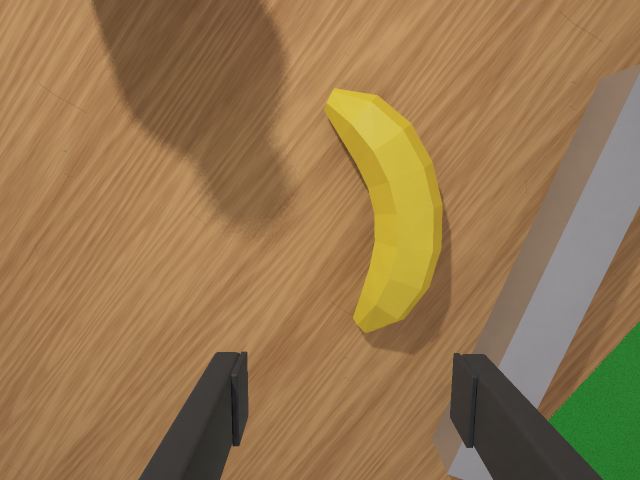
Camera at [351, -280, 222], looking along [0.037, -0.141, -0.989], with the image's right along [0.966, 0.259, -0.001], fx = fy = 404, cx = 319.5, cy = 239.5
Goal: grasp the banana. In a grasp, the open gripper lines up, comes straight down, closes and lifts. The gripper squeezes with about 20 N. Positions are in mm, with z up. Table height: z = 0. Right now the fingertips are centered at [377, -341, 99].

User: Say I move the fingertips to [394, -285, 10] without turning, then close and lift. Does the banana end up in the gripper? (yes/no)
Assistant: yes

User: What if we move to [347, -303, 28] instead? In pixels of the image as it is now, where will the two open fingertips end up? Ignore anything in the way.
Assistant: [233, 224] and [370, 225]
